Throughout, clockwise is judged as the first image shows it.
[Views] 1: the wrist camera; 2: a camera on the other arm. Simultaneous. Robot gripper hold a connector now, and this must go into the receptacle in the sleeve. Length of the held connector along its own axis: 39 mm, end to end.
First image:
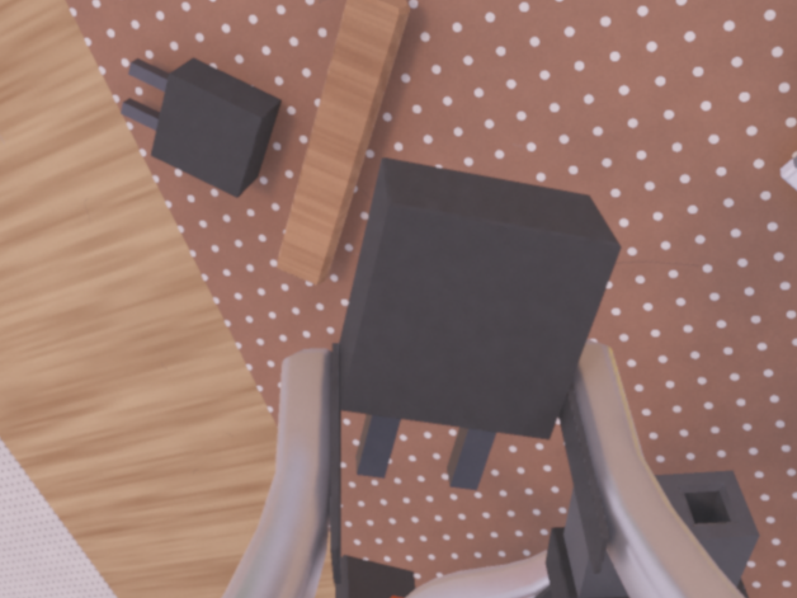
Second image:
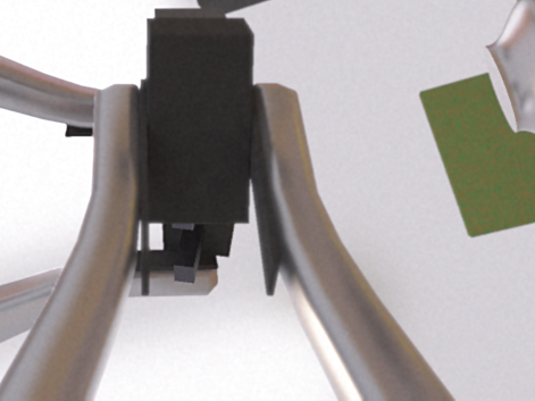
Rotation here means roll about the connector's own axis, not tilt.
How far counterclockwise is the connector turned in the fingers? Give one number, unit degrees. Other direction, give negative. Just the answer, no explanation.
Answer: 2
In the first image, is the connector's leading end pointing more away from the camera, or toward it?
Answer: away
